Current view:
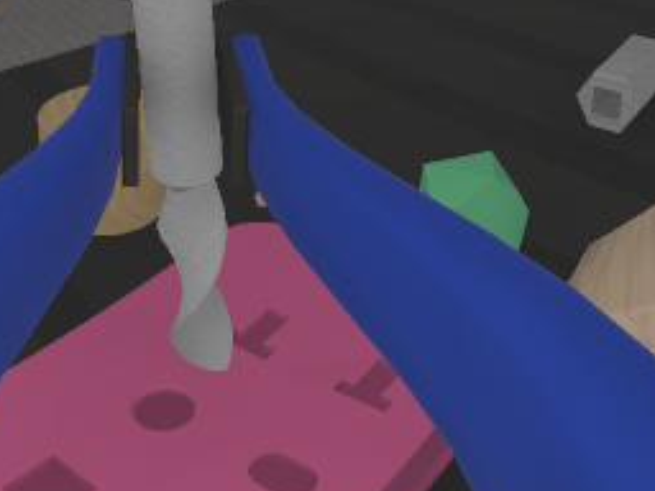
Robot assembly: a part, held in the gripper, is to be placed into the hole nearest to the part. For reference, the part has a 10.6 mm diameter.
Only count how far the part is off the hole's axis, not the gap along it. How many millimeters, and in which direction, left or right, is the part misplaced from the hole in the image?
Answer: 8 mm, right
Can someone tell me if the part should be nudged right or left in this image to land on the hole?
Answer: It should be nudged left.
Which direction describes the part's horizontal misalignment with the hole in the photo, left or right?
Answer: Right
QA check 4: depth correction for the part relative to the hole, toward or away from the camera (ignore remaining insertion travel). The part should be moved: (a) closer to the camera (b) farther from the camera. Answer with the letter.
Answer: a
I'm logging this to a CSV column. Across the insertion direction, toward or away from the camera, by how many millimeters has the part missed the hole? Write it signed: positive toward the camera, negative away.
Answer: -2
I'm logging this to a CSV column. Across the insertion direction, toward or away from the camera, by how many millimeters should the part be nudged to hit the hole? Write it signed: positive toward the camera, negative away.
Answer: 2
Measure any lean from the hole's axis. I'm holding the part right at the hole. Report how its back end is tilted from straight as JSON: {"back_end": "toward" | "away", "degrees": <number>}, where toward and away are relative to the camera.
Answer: {"back_end": "toward", "degrees": 3}
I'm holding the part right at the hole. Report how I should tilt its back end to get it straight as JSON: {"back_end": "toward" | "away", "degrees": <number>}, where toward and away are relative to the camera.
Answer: {"back_end": "away", "degrees": 3}
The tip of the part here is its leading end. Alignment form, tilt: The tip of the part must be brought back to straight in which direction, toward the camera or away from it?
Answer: The tip must be brought back 3° toward the camera.
